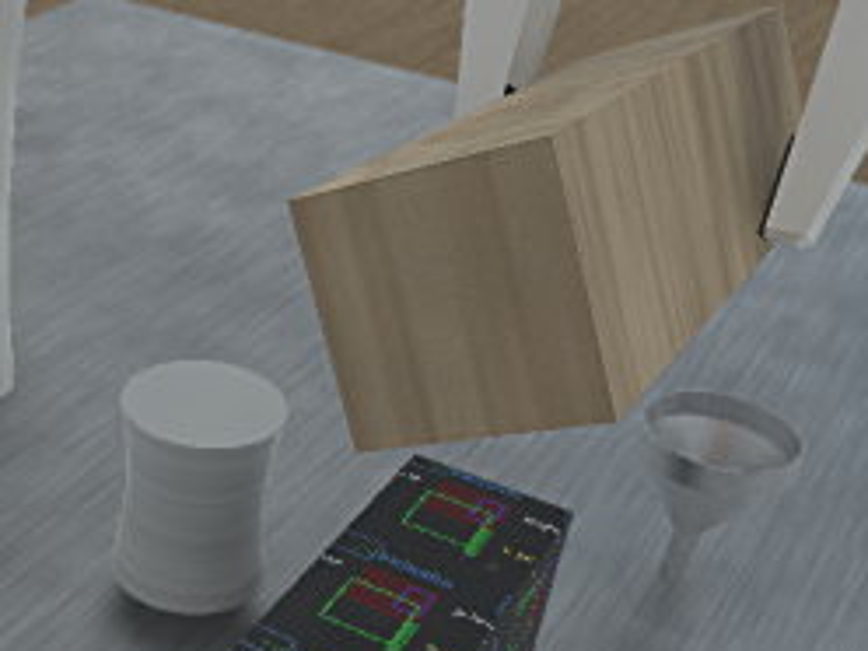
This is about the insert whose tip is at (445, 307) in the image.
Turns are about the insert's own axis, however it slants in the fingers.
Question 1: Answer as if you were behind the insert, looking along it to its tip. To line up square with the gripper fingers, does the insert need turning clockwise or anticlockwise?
anticlockwise

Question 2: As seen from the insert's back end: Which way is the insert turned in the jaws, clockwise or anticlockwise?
clockwise

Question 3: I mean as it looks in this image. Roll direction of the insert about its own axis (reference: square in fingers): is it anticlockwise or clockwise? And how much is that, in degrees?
25 degrees anticlockwise
